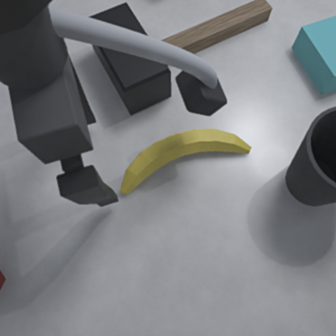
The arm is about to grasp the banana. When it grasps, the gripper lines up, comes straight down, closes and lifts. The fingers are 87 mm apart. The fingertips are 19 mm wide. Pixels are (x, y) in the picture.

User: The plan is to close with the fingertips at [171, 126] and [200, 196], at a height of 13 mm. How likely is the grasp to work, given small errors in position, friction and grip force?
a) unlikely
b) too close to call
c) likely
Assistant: b
